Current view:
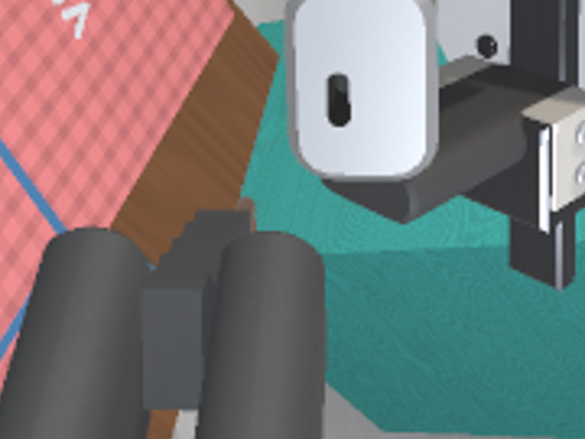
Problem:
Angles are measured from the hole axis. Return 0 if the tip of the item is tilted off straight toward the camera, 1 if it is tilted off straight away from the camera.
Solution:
1
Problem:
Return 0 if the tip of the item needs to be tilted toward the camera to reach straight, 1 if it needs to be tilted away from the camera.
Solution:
0
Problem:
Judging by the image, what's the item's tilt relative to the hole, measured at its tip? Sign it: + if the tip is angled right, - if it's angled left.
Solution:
5°
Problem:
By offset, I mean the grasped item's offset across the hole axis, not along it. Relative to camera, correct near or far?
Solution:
Near
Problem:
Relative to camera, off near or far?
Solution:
Far
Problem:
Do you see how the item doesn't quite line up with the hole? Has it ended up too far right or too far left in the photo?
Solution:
It's ended up too far left.
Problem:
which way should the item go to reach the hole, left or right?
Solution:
right
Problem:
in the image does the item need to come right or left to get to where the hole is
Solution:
right
